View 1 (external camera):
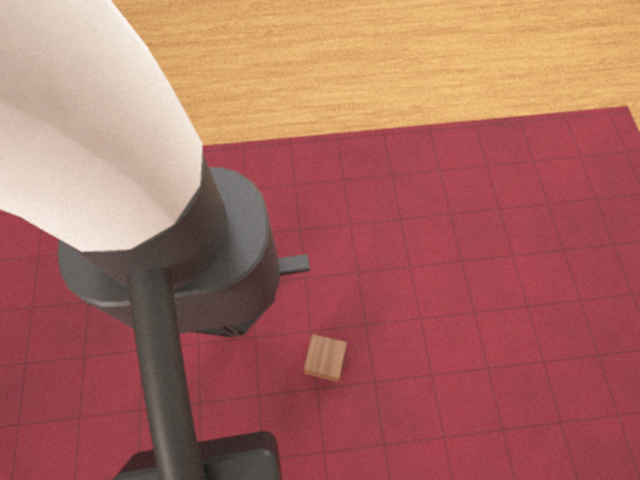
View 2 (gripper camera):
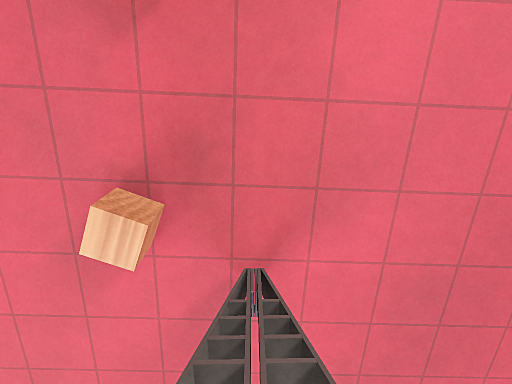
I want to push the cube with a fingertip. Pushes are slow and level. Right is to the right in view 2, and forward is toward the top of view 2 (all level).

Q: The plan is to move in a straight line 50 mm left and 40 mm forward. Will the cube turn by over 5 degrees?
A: Yes
